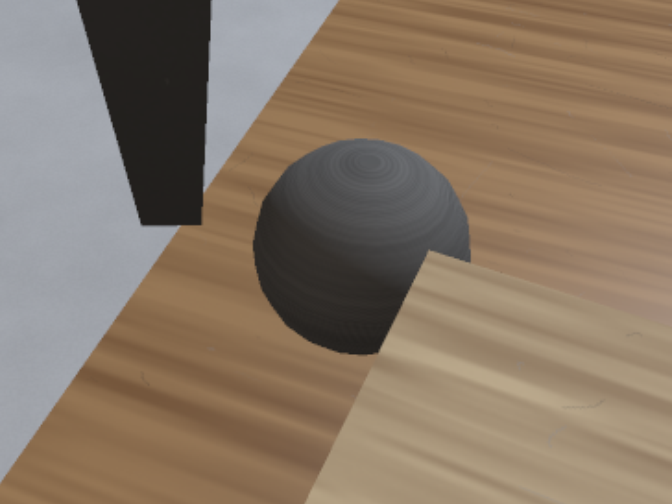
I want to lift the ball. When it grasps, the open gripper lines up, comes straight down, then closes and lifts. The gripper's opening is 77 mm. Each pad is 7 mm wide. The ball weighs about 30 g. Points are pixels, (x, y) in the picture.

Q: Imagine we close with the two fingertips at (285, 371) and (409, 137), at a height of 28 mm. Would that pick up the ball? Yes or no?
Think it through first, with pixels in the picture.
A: Way in: clear.
The fingers overlap it by 18 mm from their tips.
Width at the pads: 43 mm
Once gripped, the pads press on it about 10° from head-on.
Weight: about 30 g
Center of mass: (360, 246), 1 mm horizontally from the middle of where it's gripped
The pads can hold that.
Answer: Yes
